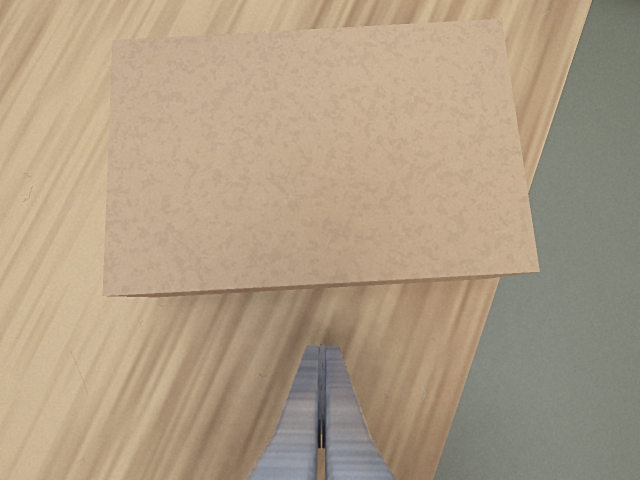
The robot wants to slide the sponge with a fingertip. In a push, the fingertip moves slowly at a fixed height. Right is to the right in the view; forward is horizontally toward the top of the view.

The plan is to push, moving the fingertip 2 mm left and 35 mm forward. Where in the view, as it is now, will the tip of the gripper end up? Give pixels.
[316, 236]

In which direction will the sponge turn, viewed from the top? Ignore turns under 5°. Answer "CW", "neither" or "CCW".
neither
